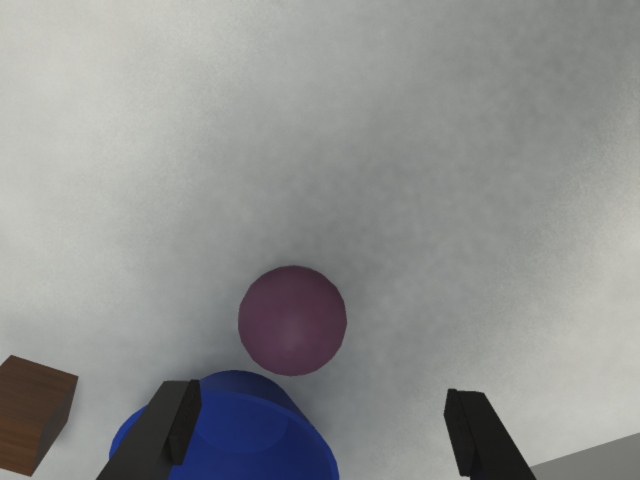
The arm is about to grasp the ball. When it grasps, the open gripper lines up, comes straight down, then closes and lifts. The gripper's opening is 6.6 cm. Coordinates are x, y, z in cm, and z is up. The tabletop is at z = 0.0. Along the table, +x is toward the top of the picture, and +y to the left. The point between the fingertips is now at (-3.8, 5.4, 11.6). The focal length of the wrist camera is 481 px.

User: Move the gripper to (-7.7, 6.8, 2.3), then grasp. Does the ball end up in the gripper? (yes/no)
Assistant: yes

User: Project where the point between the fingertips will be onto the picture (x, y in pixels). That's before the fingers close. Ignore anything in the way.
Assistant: (296, 319)

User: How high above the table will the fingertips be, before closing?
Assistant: 2.3 cm
